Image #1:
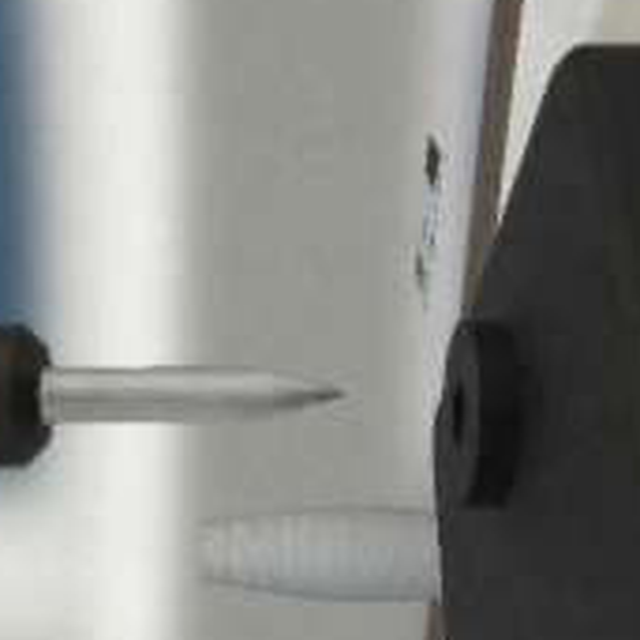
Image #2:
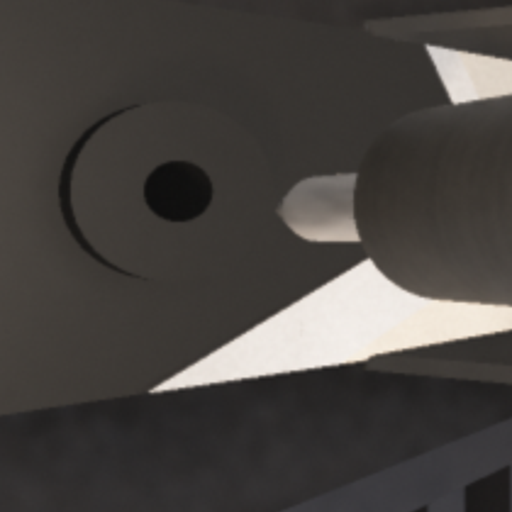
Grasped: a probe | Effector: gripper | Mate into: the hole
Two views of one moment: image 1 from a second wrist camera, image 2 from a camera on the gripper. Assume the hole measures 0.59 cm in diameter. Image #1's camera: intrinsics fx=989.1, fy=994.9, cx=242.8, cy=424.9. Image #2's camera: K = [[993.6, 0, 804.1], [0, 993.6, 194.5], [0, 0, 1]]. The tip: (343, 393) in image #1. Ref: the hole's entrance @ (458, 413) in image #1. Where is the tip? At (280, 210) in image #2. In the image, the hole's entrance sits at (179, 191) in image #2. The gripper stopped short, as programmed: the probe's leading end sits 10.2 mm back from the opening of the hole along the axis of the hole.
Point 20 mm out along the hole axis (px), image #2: (265, 190)
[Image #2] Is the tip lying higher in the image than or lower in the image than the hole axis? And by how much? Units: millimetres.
Lower, 2 mm
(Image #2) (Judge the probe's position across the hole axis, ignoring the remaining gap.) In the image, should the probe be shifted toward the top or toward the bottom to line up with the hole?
Toward the top
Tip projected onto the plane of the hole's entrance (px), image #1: (448, 395)
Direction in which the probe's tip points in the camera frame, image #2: [-0.75, 0.03, 0.67]
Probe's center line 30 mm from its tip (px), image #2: (442, 203)
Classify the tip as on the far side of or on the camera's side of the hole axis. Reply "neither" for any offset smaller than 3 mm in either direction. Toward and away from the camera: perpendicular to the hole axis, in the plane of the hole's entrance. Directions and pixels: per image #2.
Far side
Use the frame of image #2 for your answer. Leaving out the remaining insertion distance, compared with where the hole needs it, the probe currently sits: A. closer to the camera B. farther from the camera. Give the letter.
B
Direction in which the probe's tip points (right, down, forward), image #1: [1.00, -0.01, 0.01]
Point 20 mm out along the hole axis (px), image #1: (242, 409)
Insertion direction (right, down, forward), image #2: [-0.76, 0.00, 0.64]
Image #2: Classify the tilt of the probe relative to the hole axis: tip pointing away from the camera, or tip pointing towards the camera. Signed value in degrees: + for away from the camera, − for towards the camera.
2
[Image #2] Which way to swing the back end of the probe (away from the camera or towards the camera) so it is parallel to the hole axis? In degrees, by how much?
Away, 2°
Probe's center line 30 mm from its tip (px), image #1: (37, 395)
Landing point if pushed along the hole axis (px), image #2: (237, 209)
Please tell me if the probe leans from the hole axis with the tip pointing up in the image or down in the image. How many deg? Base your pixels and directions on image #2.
Down, 1°
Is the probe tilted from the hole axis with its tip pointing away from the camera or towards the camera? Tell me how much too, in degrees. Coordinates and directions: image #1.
Away, 2°
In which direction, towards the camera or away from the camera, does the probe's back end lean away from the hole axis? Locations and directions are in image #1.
Towards
